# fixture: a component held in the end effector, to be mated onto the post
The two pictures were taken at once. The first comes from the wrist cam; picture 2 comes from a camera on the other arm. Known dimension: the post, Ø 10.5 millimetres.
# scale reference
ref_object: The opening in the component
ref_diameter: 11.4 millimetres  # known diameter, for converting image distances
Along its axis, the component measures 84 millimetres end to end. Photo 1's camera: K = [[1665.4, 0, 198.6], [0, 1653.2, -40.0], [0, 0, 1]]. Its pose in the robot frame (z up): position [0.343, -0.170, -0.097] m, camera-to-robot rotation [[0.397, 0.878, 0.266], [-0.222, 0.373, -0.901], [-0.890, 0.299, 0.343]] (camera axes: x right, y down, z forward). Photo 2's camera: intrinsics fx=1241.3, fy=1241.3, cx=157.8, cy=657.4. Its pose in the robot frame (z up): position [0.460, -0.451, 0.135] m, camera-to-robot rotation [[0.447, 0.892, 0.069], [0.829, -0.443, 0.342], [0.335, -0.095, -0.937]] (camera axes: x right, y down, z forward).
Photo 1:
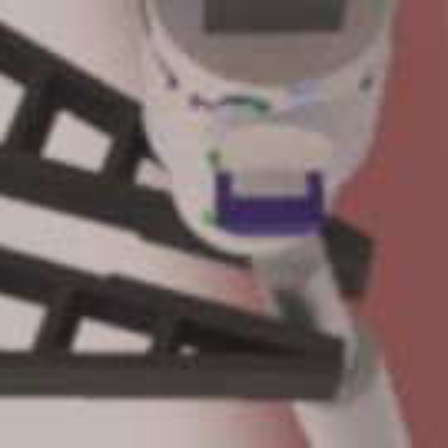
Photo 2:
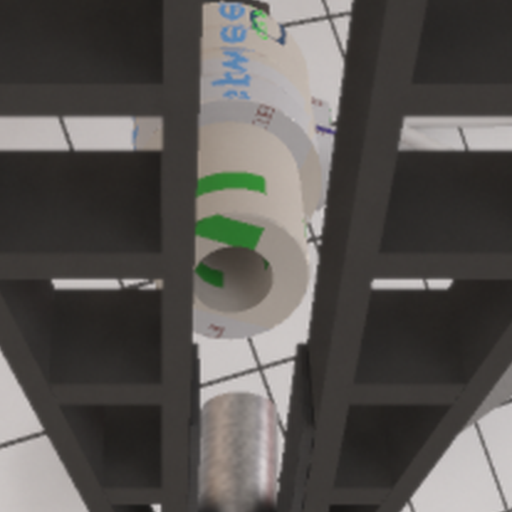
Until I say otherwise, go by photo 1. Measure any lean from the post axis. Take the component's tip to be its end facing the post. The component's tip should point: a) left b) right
b
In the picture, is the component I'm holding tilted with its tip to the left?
Yes
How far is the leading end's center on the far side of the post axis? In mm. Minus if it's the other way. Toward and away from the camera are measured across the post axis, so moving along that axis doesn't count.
2.2
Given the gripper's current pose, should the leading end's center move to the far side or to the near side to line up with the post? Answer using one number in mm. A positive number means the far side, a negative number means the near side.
-2.2
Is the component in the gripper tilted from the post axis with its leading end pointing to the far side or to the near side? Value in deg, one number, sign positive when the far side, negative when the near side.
4
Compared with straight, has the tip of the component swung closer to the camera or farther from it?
farther
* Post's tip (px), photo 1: (287, 254)
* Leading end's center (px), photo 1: (253, 179)
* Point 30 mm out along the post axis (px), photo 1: (250, 162)
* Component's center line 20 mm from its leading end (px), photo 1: (259, 109)
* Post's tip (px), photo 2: (238, 415)
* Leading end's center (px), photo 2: (232, 280)
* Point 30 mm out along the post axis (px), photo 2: (243, 239)
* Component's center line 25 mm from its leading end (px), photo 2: (225, 173)
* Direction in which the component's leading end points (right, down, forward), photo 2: [0.01, 0.82, -0.57]
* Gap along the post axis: 21.1 mm
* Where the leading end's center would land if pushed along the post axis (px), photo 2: (228, 407)
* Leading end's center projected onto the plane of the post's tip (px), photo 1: (278, 242)
